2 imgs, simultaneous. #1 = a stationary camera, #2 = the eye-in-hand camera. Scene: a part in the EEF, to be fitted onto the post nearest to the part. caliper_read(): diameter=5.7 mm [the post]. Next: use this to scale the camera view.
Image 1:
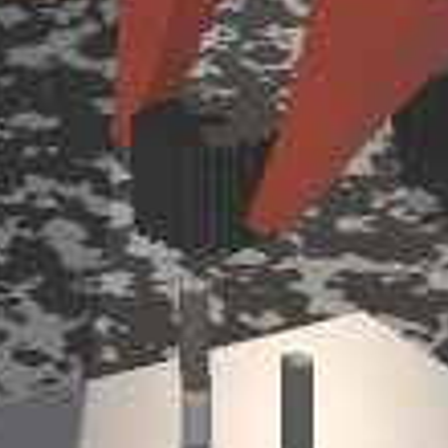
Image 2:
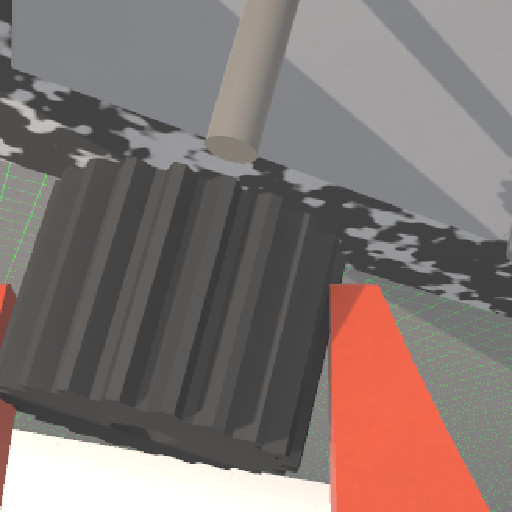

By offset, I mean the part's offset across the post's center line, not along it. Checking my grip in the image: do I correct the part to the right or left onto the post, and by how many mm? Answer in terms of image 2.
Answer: Right, 0.7 mm
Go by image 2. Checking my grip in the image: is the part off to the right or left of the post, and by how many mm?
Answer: Left, 0.7 mm
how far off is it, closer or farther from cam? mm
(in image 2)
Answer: closer, 4.6 mm
